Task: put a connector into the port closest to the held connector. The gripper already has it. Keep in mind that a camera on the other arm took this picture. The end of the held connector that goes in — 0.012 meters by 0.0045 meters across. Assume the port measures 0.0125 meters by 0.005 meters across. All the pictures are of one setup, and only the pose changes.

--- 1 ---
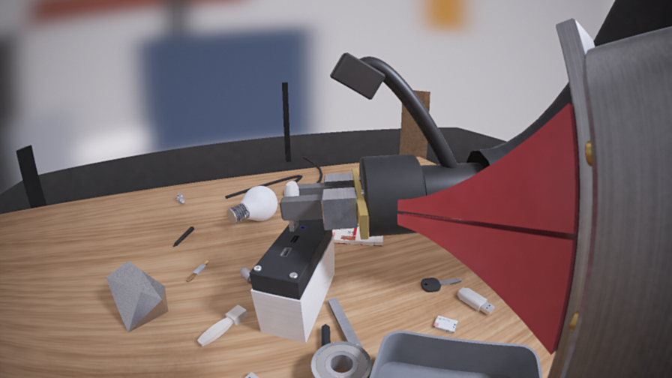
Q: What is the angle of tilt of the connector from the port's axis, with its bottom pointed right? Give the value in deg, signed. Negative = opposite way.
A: +0.1

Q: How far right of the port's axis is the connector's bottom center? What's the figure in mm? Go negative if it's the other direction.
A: 0
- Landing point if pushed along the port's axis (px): (295, 238)
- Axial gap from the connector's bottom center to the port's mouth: 11 mm

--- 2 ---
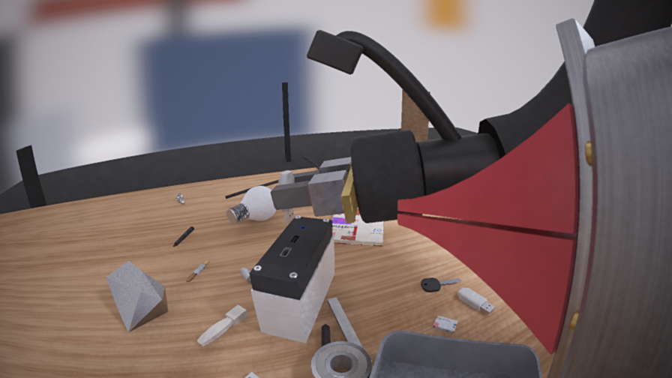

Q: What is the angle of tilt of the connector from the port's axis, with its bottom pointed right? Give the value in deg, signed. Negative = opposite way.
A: -0.4

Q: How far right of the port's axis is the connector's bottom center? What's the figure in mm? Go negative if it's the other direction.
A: -4
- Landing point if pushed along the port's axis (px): (291, 241)
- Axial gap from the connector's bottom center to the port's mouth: 22 mm

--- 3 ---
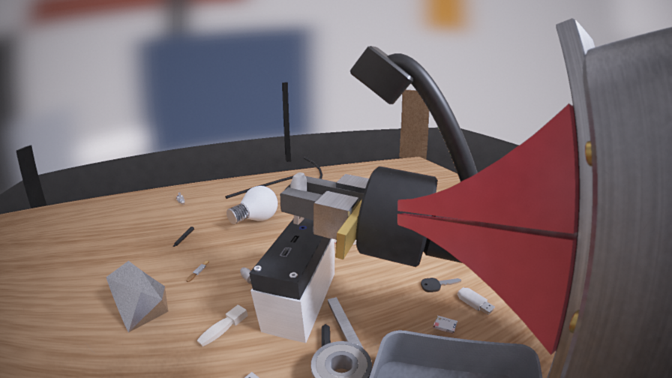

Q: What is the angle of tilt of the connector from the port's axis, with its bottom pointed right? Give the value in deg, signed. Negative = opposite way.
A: -2.9

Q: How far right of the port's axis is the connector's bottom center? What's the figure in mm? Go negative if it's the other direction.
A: +5
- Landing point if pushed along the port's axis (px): (300, 241)
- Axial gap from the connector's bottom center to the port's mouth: 21 mm

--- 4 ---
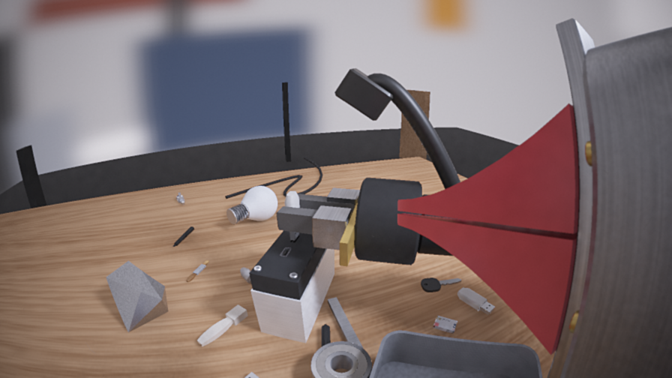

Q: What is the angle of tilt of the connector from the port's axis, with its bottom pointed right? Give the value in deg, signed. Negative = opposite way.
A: 0.0

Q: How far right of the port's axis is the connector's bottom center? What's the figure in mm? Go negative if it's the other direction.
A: 0
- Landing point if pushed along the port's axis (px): (294, 238)
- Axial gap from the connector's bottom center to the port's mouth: 2 mm

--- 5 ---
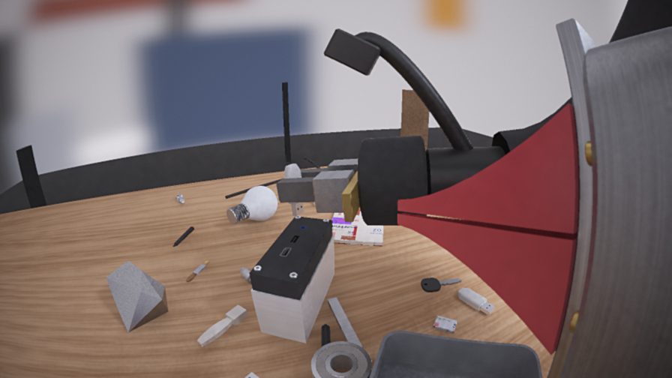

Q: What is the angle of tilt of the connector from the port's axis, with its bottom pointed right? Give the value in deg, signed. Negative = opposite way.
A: +5.0

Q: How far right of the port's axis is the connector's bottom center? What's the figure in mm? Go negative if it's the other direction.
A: +5
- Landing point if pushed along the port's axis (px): (300, 239)
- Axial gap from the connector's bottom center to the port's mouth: 27 mm

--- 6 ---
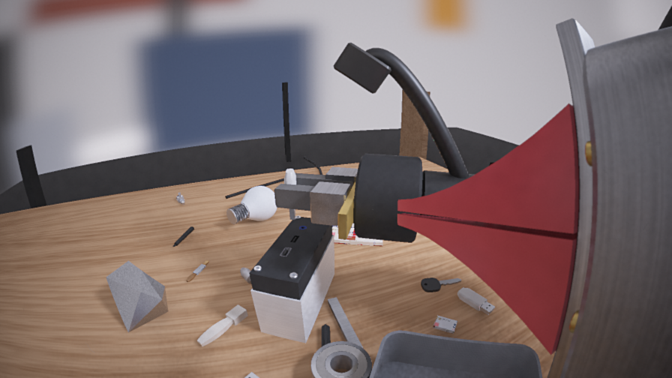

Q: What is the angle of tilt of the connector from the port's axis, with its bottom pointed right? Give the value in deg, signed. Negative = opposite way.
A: 0.0

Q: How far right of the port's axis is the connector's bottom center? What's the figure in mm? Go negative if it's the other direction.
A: 0
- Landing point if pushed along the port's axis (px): (294, 237)
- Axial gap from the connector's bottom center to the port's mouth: 22 mm

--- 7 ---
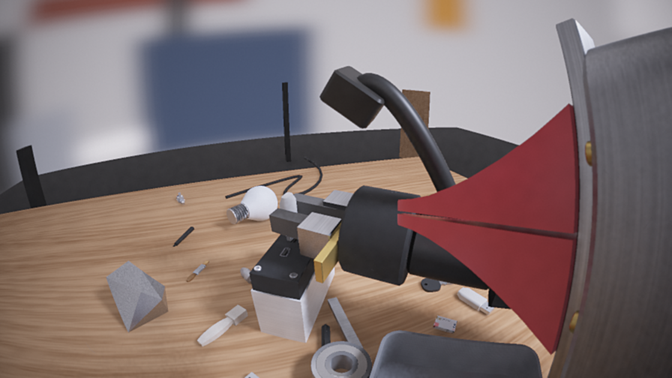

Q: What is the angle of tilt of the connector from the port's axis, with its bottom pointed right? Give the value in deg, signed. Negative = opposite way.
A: +2.1

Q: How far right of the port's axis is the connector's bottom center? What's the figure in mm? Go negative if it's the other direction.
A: -2
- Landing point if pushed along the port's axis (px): (292, 240)
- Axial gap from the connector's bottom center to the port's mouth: 3 mm

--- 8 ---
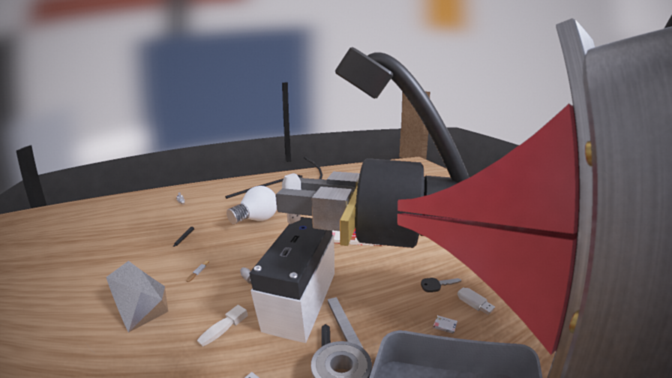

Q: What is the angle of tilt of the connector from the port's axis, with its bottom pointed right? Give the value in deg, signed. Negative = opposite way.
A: 0.0

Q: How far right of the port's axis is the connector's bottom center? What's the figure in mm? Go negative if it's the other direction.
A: +1
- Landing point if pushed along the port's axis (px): (295, 238)
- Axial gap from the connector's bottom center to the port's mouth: 18 mm
